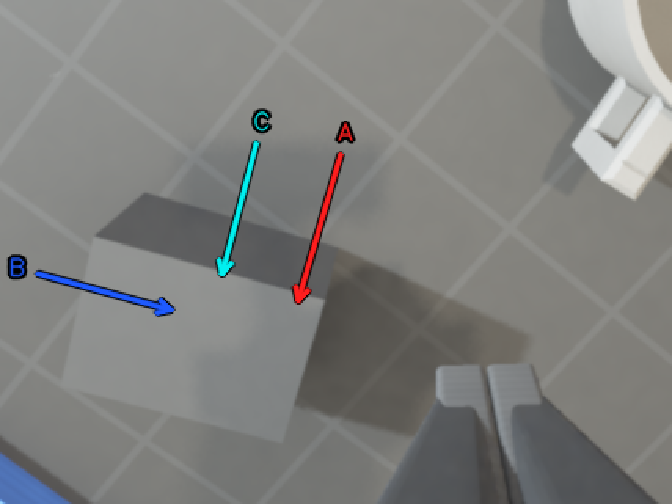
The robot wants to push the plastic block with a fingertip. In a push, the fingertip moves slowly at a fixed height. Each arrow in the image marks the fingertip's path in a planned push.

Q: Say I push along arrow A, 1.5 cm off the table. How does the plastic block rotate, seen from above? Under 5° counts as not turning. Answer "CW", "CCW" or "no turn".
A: CW
